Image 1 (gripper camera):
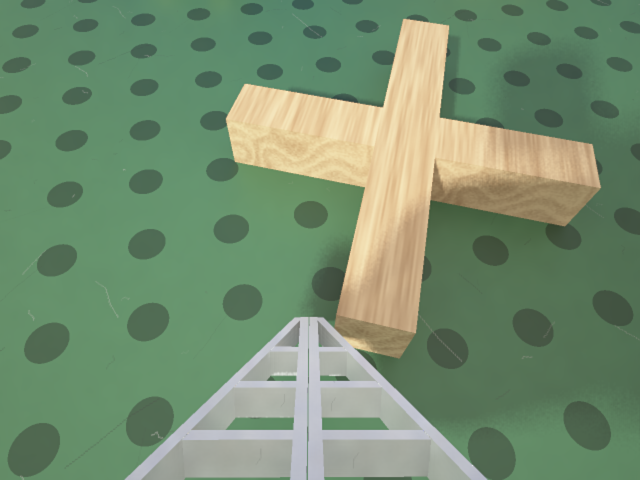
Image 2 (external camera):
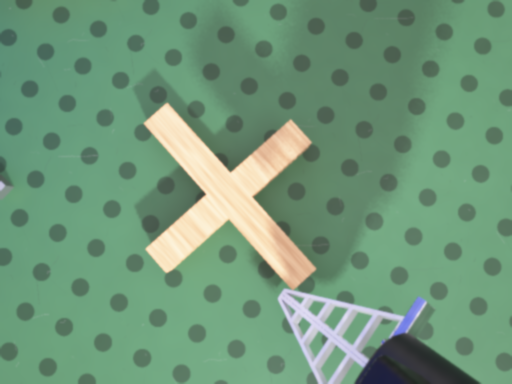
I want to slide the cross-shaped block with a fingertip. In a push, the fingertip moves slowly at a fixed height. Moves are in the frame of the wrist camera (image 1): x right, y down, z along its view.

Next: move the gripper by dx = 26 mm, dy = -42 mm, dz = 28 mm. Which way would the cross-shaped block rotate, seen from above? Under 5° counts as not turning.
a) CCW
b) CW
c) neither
a
